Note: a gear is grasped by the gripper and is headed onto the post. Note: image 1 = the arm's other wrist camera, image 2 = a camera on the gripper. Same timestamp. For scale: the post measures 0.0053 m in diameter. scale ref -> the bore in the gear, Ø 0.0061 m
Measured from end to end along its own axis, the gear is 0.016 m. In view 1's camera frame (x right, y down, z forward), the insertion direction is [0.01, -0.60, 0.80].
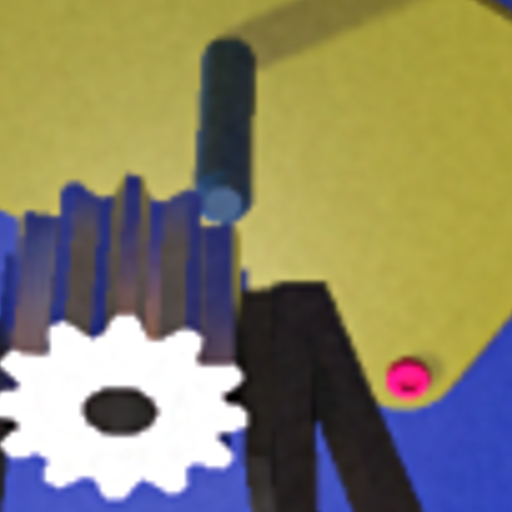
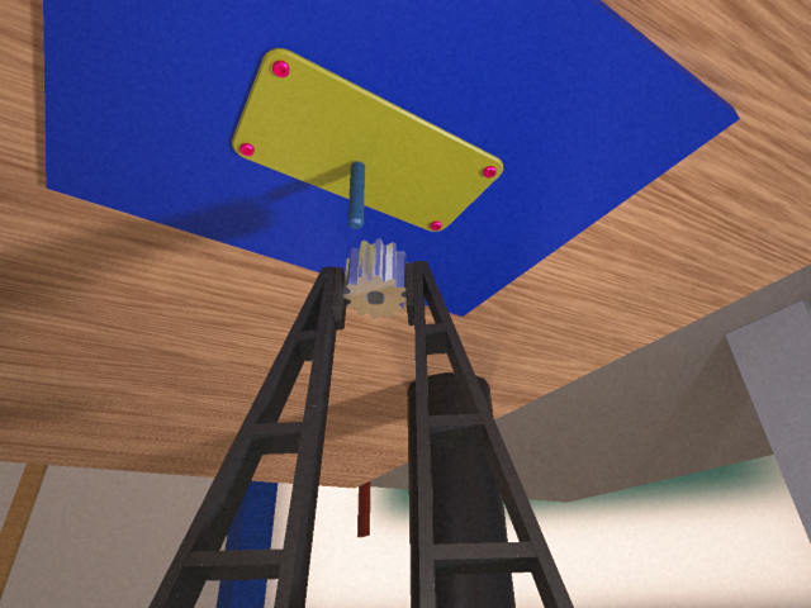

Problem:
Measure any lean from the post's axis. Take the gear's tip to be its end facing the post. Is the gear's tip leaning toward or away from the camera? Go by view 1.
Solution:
It's leaning toward the camera.
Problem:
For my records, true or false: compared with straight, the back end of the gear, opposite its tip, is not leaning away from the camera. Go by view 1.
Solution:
False
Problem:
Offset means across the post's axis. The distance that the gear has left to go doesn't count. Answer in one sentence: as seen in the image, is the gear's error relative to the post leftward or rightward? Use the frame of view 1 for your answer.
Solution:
Its error is leftward.
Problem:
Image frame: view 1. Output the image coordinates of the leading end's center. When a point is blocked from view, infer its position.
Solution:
(127, 268)
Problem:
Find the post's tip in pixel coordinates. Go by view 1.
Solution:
(222, 203)
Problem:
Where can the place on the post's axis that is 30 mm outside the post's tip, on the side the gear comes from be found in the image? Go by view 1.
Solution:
(215, 405)
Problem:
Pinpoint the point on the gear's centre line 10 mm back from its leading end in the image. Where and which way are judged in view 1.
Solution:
(122, 356)
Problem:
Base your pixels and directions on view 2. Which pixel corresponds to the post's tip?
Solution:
(355, 226)
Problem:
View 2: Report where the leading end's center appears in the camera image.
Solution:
(377, 262)
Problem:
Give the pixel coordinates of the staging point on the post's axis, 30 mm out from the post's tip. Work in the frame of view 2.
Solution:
(351, 302)
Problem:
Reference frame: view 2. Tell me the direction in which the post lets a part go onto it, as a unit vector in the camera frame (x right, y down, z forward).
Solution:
[-0.02, -0.85, 0.52]
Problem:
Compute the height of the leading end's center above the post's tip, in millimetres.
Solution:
13.6
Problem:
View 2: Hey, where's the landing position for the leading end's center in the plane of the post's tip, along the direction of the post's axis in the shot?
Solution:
(377, 229)
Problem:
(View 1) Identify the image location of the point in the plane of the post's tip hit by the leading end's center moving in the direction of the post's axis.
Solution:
(136, 185)
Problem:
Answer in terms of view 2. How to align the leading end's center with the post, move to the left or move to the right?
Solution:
Left
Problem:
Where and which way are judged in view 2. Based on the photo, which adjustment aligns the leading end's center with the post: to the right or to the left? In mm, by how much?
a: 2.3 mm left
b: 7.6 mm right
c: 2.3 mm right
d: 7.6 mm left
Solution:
d
